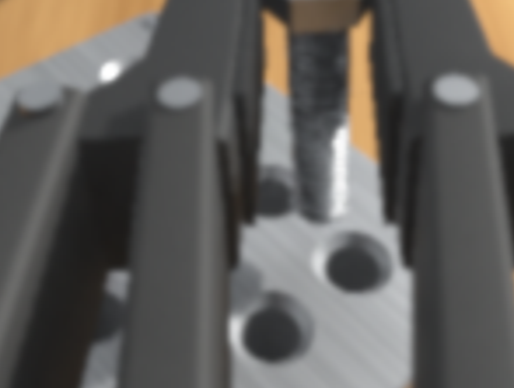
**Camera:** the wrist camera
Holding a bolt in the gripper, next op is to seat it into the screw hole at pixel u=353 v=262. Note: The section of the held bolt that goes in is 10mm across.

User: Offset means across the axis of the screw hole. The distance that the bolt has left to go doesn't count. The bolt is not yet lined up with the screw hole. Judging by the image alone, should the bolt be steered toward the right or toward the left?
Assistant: Toward the right

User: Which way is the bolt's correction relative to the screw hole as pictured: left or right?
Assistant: Right

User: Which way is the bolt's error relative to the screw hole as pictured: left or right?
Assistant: Left

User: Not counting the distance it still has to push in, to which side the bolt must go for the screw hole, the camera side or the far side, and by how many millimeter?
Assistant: To the camera side, 3 mm.

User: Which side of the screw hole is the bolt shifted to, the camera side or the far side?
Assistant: The far side, 3 mm.

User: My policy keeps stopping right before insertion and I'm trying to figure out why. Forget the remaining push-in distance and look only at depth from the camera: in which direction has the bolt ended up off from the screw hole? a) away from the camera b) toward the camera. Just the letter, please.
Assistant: a

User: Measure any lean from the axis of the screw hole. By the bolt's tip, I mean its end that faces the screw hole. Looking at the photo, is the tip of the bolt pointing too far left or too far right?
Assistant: It's pointing too far right.
